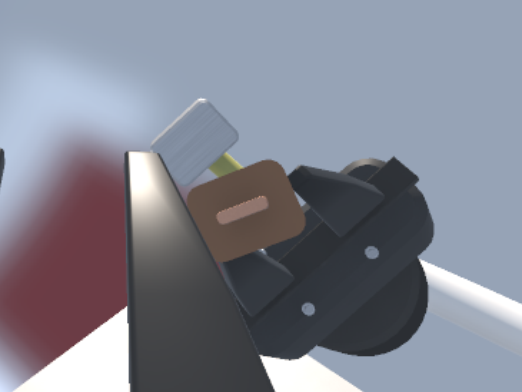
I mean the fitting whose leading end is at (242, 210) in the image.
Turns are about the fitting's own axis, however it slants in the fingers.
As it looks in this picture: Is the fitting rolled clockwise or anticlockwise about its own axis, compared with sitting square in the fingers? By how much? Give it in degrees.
21 degrees clockwise
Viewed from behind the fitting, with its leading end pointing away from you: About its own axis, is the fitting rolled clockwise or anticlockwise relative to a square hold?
Anticlockwise
